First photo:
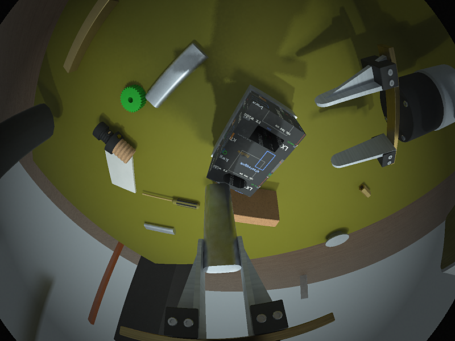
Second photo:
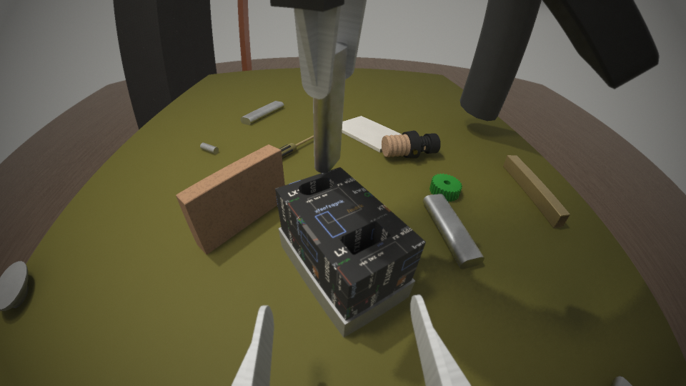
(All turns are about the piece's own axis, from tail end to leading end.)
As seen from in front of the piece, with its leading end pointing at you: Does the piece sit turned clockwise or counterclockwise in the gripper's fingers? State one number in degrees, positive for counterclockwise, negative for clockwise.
0
